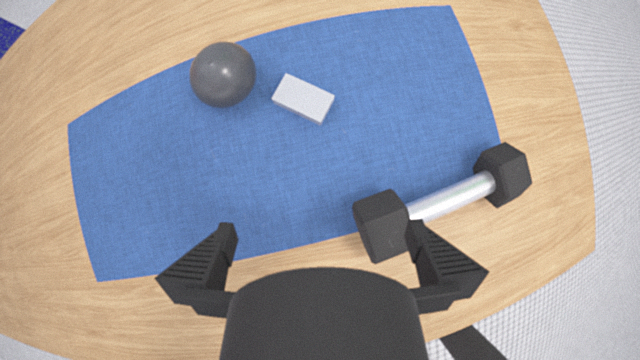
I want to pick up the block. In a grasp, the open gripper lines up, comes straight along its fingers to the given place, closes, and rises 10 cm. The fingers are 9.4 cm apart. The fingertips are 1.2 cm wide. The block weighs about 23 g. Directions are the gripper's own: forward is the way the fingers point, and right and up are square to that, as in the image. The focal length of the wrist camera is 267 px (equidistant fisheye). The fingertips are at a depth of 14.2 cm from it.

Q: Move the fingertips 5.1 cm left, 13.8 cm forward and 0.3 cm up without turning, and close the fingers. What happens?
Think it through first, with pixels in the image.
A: Open fingertips: (221, 126) and (314, 122)
Their height above the table: 0.8 cm
Way in: a finger hits the block at (320, 122).
Answer: A finger hits the block on the way in.

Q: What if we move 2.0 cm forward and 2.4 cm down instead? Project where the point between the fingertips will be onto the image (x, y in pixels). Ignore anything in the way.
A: (321, 234)

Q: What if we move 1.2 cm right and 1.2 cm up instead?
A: (345, 214)

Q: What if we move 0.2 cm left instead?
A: (317, 231)

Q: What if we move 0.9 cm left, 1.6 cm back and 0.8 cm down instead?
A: (303, 263)
